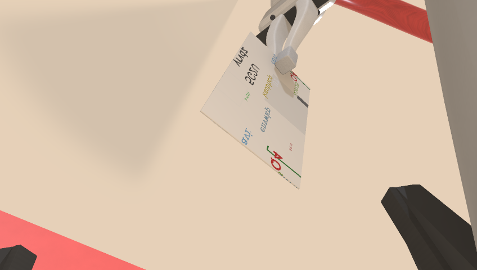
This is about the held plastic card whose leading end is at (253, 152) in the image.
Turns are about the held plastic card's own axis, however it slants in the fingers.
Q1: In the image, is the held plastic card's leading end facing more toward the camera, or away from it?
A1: toward

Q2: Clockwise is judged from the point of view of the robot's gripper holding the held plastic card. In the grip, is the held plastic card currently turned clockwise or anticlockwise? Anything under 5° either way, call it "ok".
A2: clockwise

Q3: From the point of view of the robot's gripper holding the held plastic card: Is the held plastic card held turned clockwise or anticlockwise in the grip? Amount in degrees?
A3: 9° clockwise

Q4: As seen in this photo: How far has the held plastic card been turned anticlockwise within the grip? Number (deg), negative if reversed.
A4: 9
